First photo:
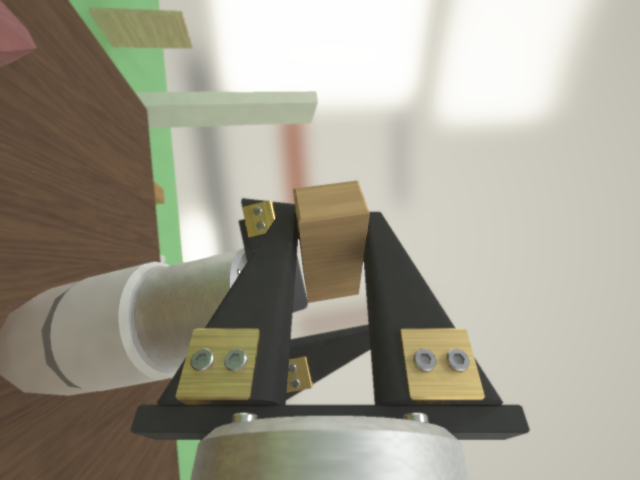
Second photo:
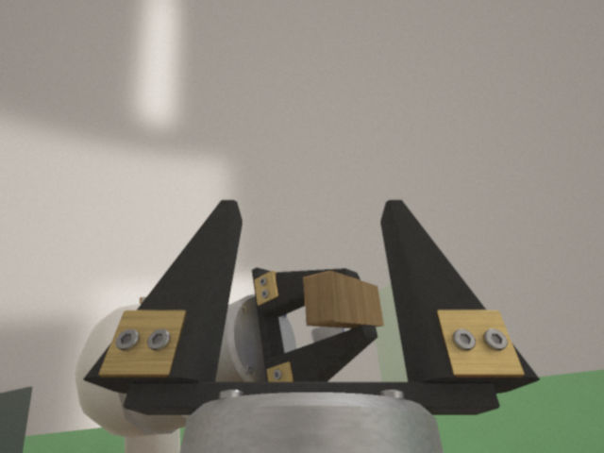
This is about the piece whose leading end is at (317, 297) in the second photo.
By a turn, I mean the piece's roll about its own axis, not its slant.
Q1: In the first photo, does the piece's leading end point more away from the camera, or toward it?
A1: Away

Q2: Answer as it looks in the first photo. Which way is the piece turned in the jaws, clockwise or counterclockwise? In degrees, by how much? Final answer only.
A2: 11° counterclockwise
